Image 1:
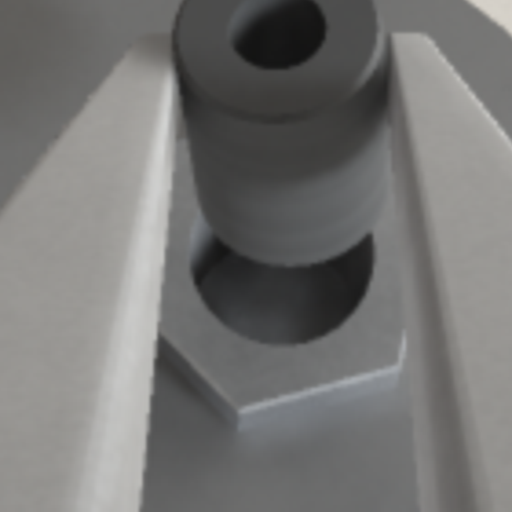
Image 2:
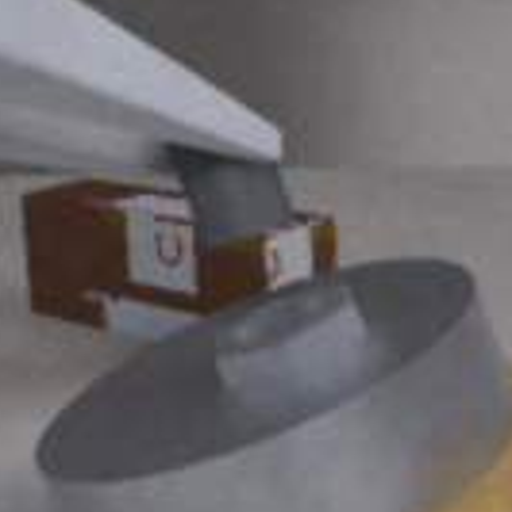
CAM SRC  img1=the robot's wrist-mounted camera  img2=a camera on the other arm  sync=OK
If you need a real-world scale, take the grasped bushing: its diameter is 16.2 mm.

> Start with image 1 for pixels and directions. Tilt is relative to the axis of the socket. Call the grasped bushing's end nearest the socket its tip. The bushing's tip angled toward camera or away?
toward
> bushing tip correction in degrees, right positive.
-6.7
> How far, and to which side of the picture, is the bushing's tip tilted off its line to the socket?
6.7° to the right
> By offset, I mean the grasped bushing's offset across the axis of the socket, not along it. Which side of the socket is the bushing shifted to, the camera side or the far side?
The far side, 1 mm.
